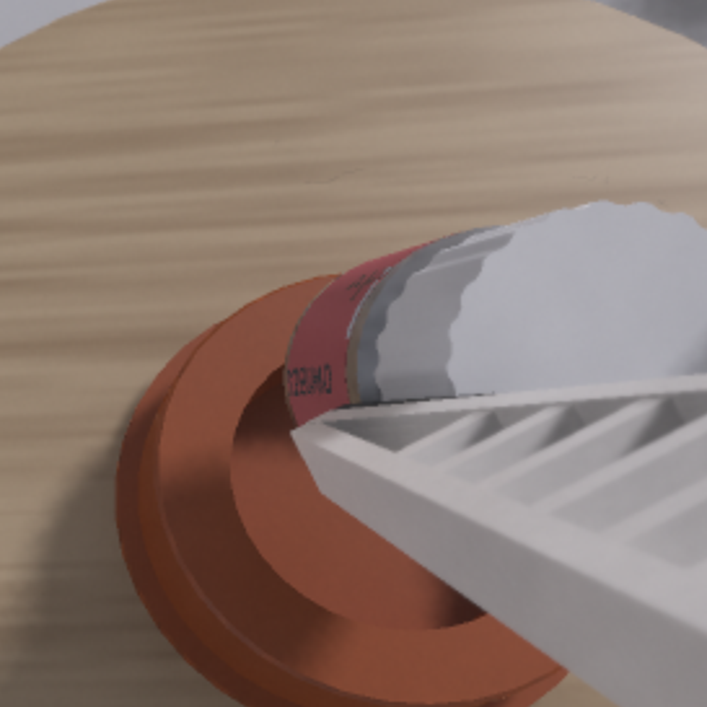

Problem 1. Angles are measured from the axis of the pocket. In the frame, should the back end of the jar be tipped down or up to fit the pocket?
up
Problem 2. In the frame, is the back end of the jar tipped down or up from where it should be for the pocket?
down
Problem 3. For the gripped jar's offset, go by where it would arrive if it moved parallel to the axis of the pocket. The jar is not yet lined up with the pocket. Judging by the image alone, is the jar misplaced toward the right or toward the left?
Toward the left
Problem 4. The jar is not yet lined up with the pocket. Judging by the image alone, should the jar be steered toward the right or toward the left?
Toward the right
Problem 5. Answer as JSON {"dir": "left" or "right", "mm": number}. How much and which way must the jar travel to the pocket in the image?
{"dir": "right", "mm": 1.4}
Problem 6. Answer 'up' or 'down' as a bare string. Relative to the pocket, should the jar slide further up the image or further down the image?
down
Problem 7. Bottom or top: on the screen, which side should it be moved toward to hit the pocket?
bottom
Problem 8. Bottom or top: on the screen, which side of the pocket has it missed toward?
top
